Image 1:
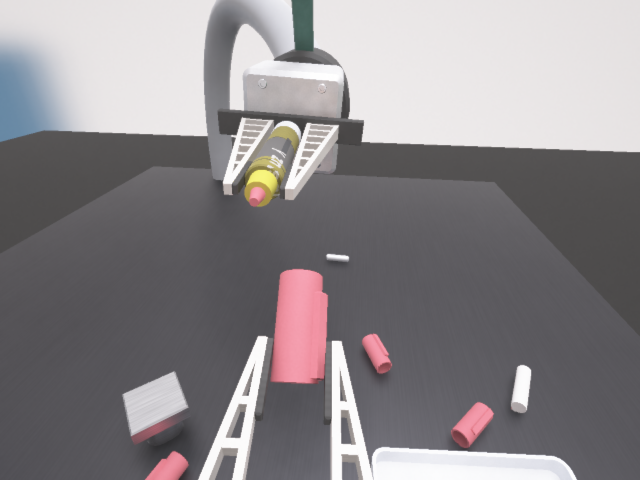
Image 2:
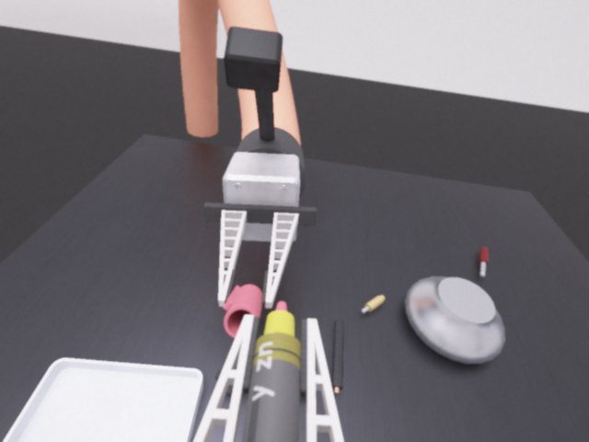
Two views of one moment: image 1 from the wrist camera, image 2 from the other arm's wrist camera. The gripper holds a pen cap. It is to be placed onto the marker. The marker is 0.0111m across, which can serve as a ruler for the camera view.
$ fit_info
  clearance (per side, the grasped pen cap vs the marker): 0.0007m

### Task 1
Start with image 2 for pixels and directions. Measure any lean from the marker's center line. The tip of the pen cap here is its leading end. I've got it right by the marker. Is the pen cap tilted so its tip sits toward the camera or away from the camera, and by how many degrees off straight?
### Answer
Tip toward the camera, 34°

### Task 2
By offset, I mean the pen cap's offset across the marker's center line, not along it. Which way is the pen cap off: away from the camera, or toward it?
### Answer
away

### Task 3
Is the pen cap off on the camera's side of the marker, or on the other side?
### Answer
the other side

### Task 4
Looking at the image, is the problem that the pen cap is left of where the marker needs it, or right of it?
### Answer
It's left of it.

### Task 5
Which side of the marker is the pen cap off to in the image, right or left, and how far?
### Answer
Left, 15.6 mm
